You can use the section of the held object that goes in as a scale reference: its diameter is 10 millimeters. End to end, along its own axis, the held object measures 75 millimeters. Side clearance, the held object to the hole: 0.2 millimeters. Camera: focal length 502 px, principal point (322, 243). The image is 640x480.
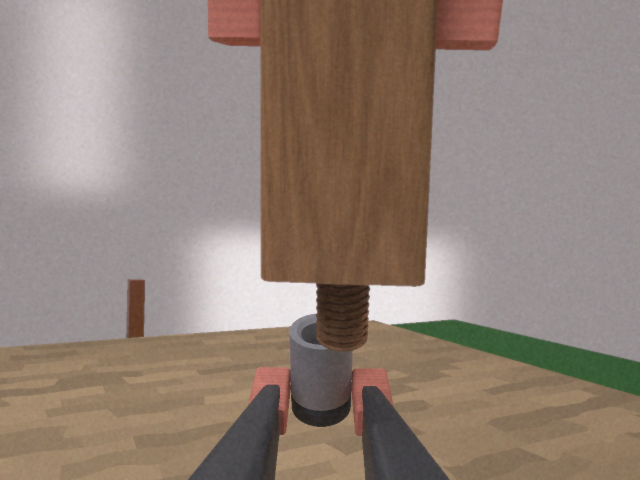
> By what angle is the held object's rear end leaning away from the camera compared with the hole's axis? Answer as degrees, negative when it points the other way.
2
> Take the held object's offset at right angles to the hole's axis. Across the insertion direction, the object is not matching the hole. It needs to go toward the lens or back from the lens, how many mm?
Back from the lens, 27.6 mm.
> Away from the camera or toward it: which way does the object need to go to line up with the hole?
away
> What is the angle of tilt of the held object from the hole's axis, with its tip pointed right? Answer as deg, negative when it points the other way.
0
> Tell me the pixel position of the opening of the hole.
(321, 330)
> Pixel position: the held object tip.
(341, 337)
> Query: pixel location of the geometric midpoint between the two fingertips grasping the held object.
(347, 45)
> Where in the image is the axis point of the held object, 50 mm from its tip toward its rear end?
(348, 55)
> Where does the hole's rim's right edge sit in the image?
(341, 330)
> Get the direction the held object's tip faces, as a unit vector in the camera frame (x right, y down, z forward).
[0.00, 0.92, 0.38]
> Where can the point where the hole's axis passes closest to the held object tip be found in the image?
(321, 270)
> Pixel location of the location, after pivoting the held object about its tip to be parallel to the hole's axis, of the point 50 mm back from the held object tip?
(348, 56)
